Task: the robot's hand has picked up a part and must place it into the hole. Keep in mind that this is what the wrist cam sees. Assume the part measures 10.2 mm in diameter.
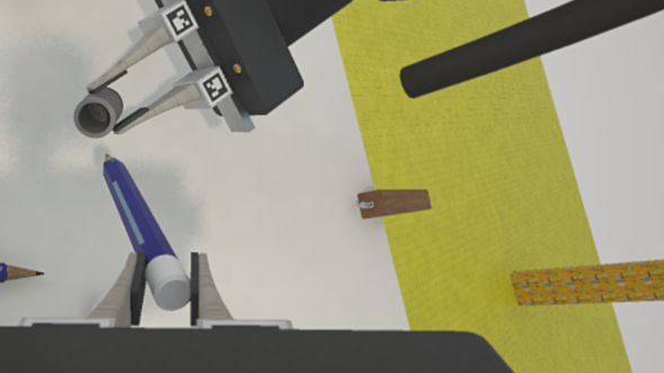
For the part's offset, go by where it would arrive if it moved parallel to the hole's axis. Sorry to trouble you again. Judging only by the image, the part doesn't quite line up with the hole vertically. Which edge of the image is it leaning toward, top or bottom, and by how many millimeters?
Bottom, 13 mm
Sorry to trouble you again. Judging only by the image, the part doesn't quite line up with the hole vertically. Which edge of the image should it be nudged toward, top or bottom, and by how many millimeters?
Top, 13 mm
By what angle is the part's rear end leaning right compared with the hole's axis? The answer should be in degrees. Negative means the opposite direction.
16
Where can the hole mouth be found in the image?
(94, 118)
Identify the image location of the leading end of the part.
(106, 155)
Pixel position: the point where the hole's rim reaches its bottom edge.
(95, 133)
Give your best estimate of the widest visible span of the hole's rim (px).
33 px
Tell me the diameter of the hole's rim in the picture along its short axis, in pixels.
31 px
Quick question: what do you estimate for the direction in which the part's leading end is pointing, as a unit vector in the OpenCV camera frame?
[-0.27, -0.28, 0.92]
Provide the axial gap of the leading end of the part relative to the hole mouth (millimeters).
21 mm
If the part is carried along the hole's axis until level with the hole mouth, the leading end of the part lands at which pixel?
(112, 143)
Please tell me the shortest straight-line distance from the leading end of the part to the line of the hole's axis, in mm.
16 mm
